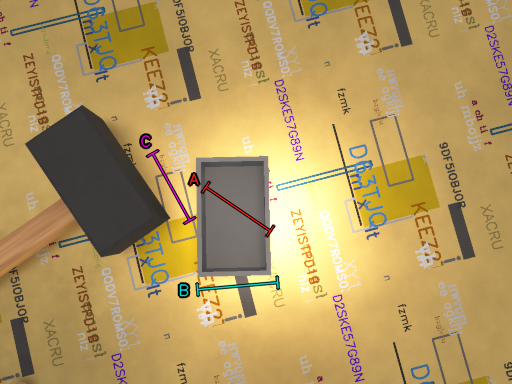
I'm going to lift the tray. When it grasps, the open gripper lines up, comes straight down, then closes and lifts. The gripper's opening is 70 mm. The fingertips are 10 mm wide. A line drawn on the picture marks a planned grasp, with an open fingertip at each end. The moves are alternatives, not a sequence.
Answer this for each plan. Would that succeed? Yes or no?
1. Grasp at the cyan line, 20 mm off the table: No
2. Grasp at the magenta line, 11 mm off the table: No
